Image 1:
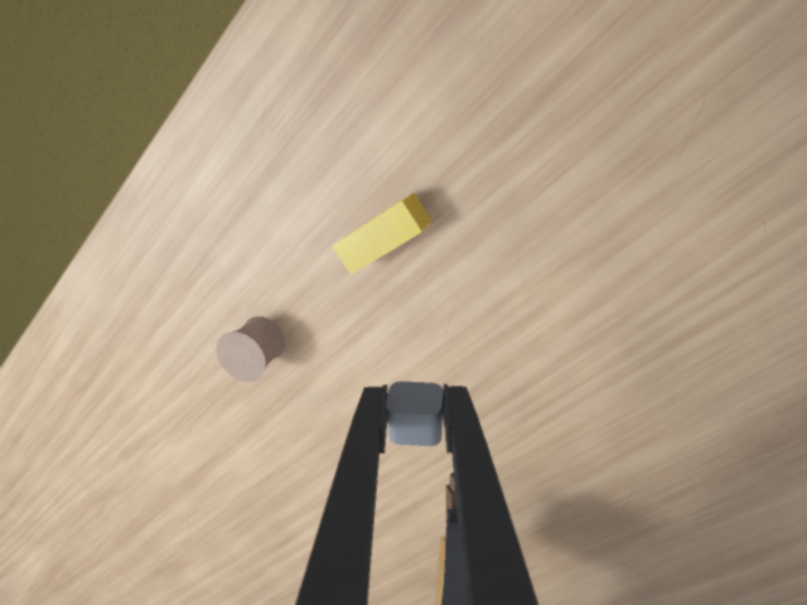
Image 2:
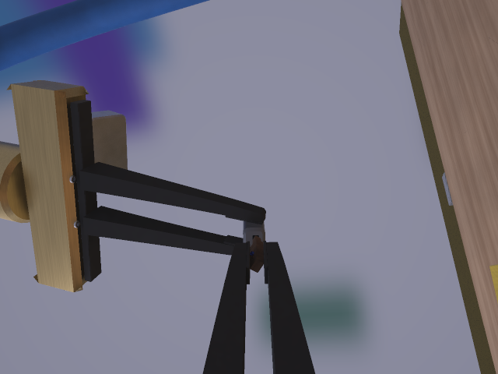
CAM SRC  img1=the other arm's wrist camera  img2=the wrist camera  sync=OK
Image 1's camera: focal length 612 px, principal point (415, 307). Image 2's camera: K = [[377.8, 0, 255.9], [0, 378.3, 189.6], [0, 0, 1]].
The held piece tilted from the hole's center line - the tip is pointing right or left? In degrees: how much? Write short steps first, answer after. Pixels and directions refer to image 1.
Tip at (456, 475)
10 mm back along its center line: (456, 493)
If it were straight, that would be at (456, 493)
The difference has a component of 0.3 px left
At about 2.83 px/mm, that's 0.3 / 2.83 = 0.1 mm
Its rear end leans asin(0.1 / 10) = 1° that way, so its tip points right
So: Right, 1 degree
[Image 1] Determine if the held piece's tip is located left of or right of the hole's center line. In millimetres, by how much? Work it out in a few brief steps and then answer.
Tip at (456, 475), hole at (423, 430)
Gap along the axis ≈ 21.6 mm
Pushed straight in, it lands at (456, 432)
Its miss has a component of 33.4 px right
Scale that way ≈ 3.09 px/mm
Offset = 33.4 / 3.09 = 10.8 mm
So: Right, 10.8 mm
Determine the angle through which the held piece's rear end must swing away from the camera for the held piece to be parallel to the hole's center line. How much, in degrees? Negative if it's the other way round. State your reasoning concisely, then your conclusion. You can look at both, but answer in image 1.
Tip at (456, 475)
10 mm back along its center line: (456, 493)
If it were straight, that would be at (456, 493)
The difference has a component of 0.4 px toward the camera
At about 2.38 px/mm, that's 0.4 / 2.38 = 0.2 mm
Its rear end leans asin(0.2 / 10) = 1° that way, so its tip points away from the camera
So: 1
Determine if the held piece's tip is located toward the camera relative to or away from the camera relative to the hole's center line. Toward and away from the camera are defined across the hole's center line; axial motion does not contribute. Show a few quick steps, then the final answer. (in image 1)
Image 1: tip at (456, 475), hole at (423, 430)
Image 2: tip at (256, 239), hole at (255, 238)
Let g be the gap along the axis, d the offset away from image 1's camera, and s the offset to the right in image 1
s ≈ 10.8 mm
In image 1 it looks 15.5 mm out along the axis: 0.67 g - 0.74 d + 0.03 s = 15.5
In image 2 it looks 0.4 mm across the axis (right is positive): 0.99 d + 0.13 s = 0.4
Solving: g = 21.5 mm, d = -1.0 mm
So: Toward
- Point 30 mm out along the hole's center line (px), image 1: (425, 488)
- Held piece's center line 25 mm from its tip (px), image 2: (257, 263)
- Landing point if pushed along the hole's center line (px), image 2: (255, 222)
